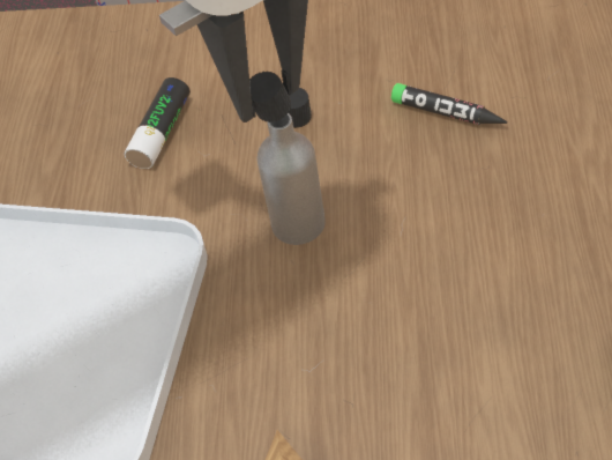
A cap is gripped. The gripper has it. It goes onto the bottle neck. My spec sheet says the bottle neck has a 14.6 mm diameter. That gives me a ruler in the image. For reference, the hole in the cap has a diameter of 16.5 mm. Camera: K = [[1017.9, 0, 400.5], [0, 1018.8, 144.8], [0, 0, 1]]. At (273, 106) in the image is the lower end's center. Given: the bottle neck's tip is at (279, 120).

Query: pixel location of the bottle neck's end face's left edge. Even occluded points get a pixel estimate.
(267, 122)

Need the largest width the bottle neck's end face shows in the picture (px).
25

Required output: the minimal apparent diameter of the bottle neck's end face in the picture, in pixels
18

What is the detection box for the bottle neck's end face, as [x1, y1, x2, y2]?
[266, 110, 291, 129]

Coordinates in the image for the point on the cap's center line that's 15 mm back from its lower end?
(265, 92)

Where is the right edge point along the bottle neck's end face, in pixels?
(291, 117)

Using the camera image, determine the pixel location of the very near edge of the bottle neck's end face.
(281, 129)

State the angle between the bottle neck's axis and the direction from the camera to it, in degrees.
43

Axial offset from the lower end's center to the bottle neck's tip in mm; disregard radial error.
12.8 mm

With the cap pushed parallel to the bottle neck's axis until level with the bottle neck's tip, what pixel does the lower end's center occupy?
(276, 121)

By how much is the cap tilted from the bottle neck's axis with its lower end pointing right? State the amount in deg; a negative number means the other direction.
11

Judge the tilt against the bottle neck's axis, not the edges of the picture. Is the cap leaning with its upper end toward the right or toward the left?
Its upper end is leaning toward the left.

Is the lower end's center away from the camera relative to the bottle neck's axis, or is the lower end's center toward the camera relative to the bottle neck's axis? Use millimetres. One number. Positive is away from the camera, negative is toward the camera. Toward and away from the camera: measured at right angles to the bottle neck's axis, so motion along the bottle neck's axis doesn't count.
-1.0

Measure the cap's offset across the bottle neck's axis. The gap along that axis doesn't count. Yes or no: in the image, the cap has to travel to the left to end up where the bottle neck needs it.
No
